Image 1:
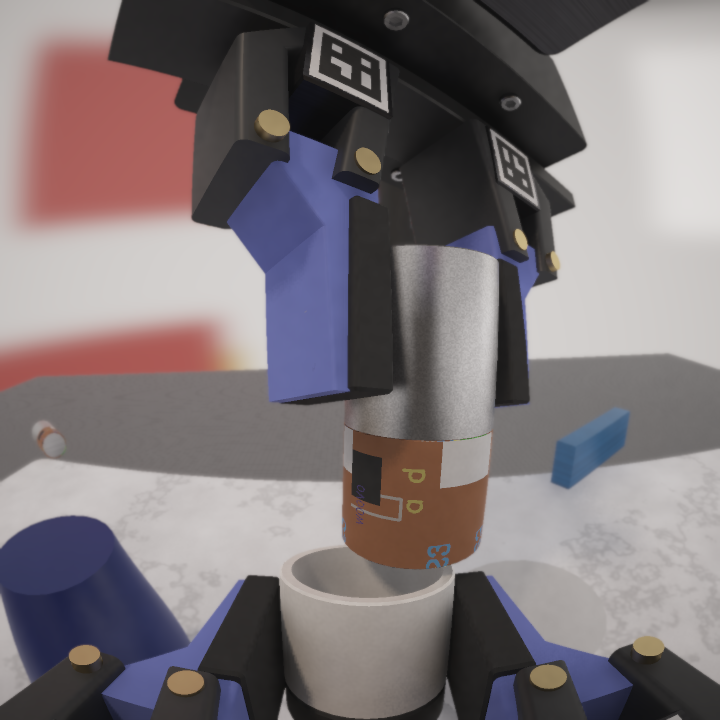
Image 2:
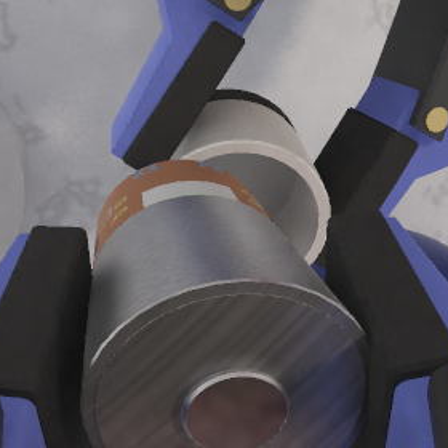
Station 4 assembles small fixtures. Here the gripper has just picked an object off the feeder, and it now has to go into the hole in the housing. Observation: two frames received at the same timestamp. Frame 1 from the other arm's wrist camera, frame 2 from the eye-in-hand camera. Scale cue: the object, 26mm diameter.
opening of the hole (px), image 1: (367,567)
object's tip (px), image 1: (411,535)
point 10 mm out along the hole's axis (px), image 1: (368,515)
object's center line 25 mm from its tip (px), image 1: (419,404)
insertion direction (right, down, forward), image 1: [-0.01, 0.99, -0.15]
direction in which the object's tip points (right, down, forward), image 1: [-0.03, 1.00, 0.05]
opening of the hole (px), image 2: (237,225)
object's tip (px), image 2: (180,237)
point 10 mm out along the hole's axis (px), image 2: (243,255)
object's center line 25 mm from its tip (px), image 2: (199,300)
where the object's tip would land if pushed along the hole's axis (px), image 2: (180,223)
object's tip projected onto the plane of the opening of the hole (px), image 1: (410,559)
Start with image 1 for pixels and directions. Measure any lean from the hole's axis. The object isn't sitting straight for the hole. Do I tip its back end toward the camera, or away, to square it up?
Away
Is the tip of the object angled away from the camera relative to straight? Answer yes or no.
yes
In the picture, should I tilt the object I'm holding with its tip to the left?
No
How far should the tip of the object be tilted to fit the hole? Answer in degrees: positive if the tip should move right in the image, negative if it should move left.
+2°
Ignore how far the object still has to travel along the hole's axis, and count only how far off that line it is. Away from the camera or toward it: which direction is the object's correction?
Toward the camera.
